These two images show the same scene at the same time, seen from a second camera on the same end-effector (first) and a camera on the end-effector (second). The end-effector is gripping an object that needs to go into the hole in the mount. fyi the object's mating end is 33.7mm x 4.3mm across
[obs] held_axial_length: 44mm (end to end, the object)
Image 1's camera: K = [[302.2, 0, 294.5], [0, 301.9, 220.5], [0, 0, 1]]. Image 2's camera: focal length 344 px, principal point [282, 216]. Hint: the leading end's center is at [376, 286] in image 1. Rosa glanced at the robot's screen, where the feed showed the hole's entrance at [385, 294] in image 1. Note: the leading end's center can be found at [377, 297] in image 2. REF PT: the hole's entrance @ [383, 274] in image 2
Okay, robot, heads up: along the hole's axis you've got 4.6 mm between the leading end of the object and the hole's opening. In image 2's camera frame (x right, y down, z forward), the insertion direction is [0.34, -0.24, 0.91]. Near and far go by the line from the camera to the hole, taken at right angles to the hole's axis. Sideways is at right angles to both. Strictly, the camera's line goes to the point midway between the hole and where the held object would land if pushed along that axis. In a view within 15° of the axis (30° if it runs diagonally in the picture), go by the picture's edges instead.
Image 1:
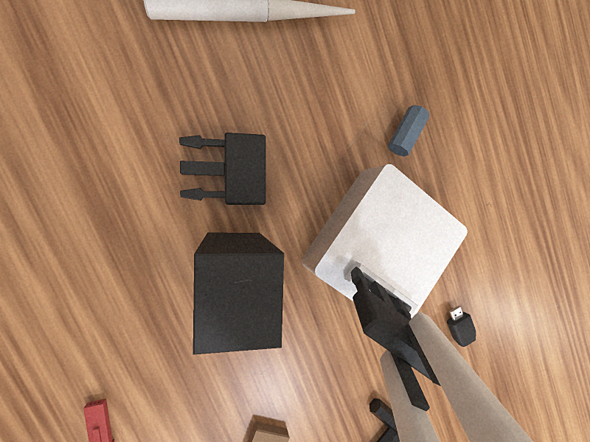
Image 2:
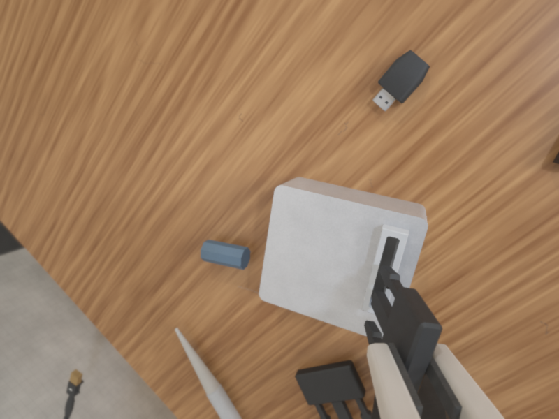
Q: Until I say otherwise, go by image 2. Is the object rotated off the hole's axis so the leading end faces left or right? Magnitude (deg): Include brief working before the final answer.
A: Leading end at [377, 297]
30 mm back along its center line: [400, 345]
If it were straight, that would be at [369, 337]
The difference has a component of 32.2 px right
At about 3.09 px/mm, that's 32.2 / 3.09 = 10.4 mm
Its rear end leans asin(10.4 / 30) = 20° that way, so its leading end points left
Answer: left, 20 degrees
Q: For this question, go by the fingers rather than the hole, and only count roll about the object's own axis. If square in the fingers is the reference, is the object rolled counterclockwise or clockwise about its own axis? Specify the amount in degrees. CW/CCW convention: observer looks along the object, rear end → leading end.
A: clockwise, 10 degrees
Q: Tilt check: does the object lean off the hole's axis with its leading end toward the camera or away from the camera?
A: toward
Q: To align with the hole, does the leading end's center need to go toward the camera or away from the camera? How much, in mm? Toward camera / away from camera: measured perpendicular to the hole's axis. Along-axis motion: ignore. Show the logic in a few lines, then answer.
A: Image 2: leading end at [377, 297], hole at [383, 274]
Image 1: leading end at [376, 286], hole at [385, 294]
Let g be the gap along the axis, d the offset away from image 2's camera, and s the offset to the right in image 2
s ≈ -0.7 mm
In image 2 it looks 10.1 mm out along the axis: 0.4 g + 0.92 d + 0.01 s = 10.1
In image 1 it looks -5.0 mm out along the axis: 0.55 g - 0.83 d - 0.03 s = -5.0
Solving: g = 4.5 mm, d = 9.0 mm
Answer: toward, 9.0 mm
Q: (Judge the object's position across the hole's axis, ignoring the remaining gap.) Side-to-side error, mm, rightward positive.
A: -0.7 mm
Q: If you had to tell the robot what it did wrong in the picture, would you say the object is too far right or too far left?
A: I'd say it's too far left.
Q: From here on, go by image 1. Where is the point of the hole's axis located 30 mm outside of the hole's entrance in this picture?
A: [423, 315]
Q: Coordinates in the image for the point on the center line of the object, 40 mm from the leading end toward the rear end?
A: [405, 346]
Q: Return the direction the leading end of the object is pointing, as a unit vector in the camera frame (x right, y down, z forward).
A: [0.00, -0.33, 0.95]
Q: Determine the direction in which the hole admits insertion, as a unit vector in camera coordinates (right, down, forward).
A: [-0.22, -0.05, 0.97]
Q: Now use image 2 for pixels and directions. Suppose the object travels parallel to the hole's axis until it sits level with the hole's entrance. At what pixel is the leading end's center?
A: [378, 292]
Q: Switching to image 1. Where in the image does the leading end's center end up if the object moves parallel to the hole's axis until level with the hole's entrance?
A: [371, 284]
